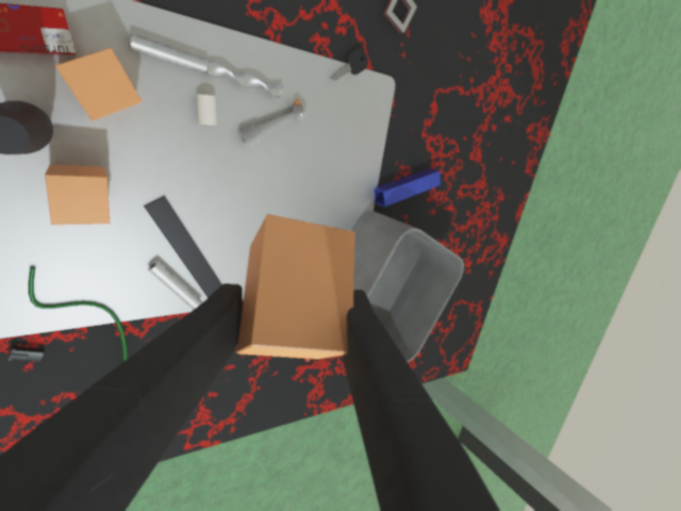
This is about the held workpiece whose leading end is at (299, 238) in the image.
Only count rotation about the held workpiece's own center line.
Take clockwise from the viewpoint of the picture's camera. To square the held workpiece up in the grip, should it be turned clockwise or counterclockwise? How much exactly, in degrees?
counterclockwise, 19.8 degrees
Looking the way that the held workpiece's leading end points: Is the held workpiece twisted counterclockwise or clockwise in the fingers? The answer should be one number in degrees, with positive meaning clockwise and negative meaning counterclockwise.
19.8
